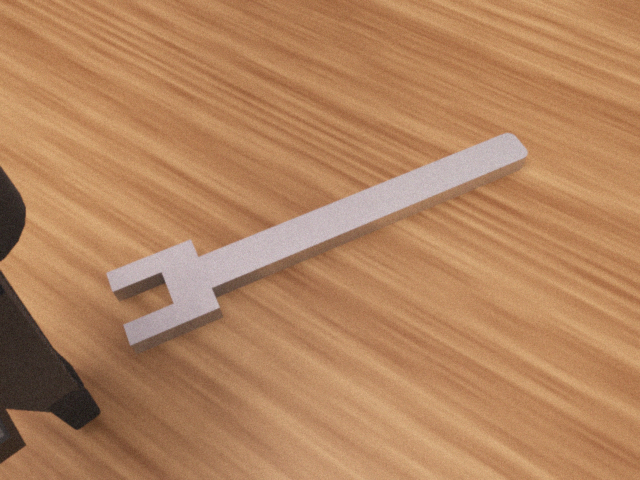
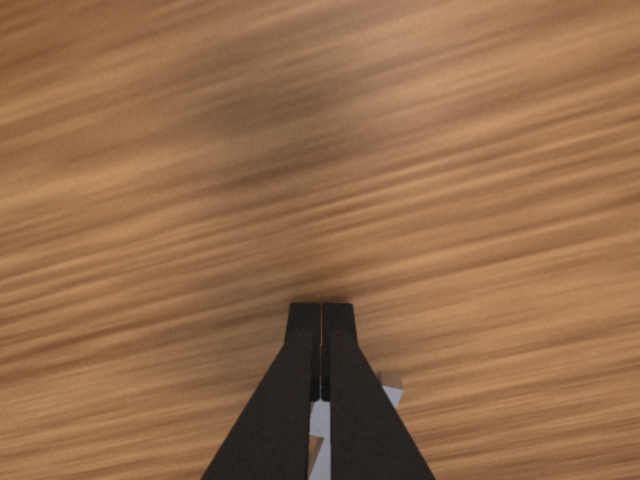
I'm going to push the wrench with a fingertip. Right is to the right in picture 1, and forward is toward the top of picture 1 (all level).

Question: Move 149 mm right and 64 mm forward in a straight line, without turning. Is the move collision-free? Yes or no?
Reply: No
